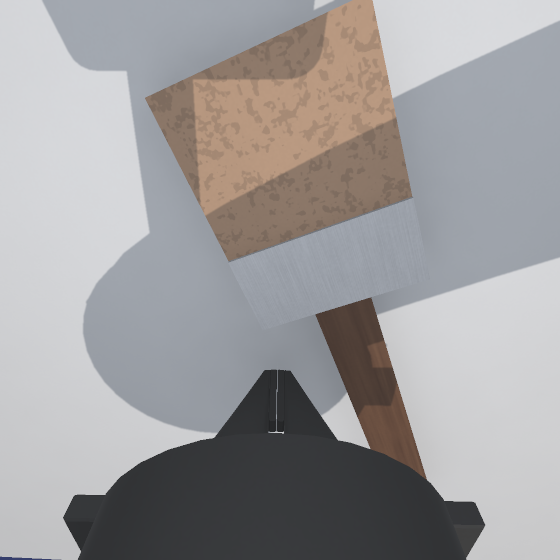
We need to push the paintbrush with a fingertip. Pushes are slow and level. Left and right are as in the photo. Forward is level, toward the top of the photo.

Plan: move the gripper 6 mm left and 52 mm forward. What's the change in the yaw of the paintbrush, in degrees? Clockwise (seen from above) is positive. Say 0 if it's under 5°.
12

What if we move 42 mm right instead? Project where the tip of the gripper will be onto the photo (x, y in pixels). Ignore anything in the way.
(389, 375)
